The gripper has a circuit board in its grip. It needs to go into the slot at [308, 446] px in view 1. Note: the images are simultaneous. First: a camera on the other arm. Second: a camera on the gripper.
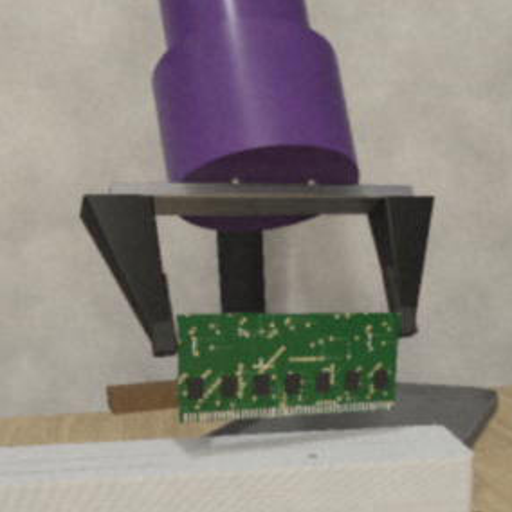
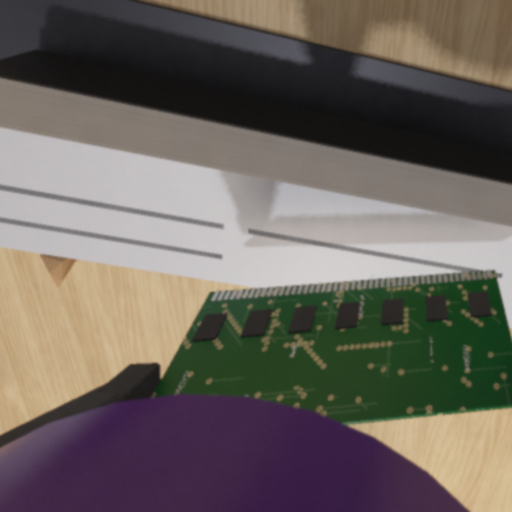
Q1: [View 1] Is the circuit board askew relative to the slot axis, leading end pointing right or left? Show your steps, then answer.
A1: Leading end at (292, 415)
30 mm back along its center line: (294, 346)
If it were straight, that would be at (290, 346)
The difference has a component of 3.9 px right
At about 2.38 px/mm, that's 3.9 / 2.38 = 1.6 mm
Its rear end leans asin(1.6 / 30) = 3° that way, so its leading end points left
Final answer: left
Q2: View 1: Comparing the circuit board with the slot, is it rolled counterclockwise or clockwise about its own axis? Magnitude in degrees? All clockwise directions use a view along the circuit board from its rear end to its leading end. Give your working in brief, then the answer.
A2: Across its leading end, its midline runs from (185, 422) to (388, 409)
Matched to the slot, that would run from (181, 414) to (398, 415)
So it's rolled about 16° counterclockwise
Final answer: counterclockwise, 16°
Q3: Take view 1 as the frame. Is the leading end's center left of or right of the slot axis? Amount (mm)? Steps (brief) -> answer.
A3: Leading end at (292, 415), slot at (308, 446)
Gap along the axis ≈ 14.4 mm
Pushed straight in, it lands at (293, 447)
Its miss has a component of 15.7 px left
Scale that way ≈ 2.29 px/mm
Offset = 15.7 / 2.29 = 6.9 mm
Final answer: left, 6.9 mm
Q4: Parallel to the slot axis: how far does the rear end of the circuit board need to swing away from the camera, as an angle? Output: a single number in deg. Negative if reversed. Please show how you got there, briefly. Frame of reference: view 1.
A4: If it were straight, the circuit board would be seen about 76° from end-on
It's seen about 76° from end-on
Its rear end leans 76 - 76 = 0°
Final answer: 0
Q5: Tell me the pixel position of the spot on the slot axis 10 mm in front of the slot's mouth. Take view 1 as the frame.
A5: (308, 424)
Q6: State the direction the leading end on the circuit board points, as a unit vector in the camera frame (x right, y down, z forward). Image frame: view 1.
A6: [-0.04, 0.96, 0.26]
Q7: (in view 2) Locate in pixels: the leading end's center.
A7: (356, 281)
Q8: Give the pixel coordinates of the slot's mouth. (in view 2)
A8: (380, 254)
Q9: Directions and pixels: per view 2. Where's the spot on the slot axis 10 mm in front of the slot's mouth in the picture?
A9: (377, 274)
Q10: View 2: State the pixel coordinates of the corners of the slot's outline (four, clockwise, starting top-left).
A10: (253, 229), (499, 273), (497, 277), (252, 234)
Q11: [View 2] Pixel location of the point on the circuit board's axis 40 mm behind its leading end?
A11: (336, 407)
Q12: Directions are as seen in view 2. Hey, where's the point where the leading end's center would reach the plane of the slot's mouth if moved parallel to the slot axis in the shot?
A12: (363, 251)
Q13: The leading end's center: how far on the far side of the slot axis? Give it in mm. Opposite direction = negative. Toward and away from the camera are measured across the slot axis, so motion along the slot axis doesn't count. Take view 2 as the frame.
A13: -0.3
